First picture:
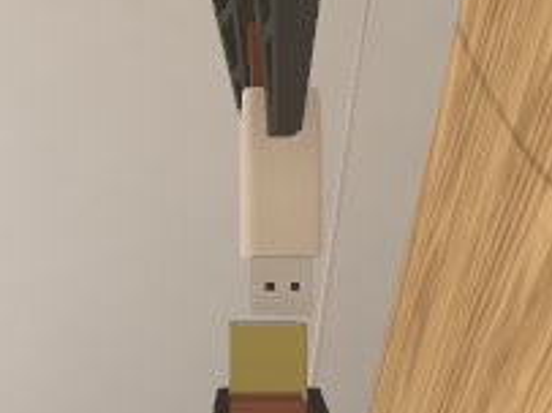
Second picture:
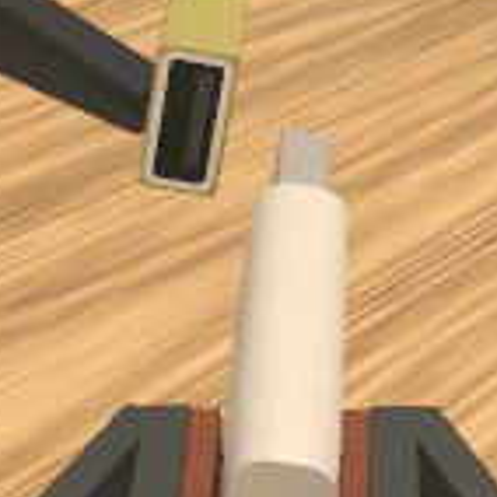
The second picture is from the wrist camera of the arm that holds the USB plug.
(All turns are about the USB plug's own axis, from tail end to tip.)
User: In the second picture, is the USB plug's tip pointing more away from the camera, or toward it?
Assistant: away
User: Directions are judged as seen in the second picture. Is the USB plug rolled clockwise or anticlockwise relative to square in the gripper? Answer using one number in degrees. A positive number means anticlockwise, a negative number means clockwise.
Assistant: -10
